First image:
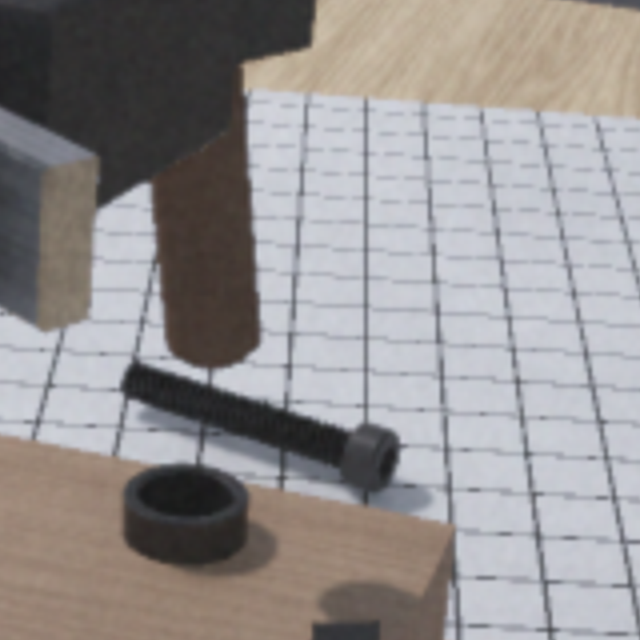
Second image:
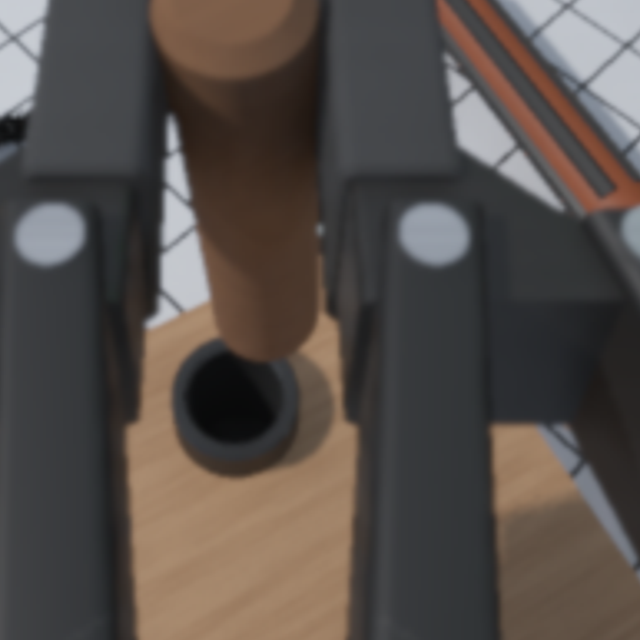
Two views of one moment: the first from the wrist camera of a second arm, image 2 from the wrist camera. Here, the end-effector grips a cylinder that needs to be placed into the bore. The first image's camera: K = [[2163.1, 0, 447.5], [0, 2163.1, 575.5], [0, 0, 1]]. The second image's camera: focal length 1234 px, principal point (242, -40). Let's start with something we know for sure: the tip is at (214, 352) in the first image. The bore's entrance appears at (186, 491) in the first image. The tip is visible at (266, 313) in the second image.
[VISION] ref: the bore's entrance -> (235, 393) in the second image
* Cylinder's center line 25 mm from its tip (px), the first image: (200, 188)
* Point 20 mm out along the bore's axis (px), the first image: (190, 369)
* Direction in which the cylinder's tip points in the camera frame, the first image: [0.01, 0.81, 0.58]
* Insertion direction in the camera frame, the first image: [-0.09, 0.85, 0.52]
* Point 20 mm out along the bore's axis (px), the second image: (230, 329)
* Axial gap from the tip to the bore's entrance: 24.4 mm
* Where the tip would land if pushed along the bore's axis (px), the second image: (268, 393)
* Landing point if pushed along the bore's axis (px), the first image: (209, 504)
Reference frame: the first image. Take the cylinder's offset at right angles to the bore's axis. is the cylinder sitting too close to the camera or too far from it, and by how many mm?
too close to the camera, 3.3 mm
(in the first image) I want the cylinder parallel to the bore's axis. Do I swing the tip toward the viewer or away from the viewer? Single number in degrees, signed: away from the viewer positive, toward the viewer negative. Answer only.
-4
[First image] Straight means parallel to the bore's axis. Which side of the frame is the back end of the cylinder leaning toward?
Left
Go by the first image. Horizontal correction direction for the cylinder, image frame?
left
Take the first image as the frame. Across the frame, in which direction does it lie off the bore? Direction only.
right
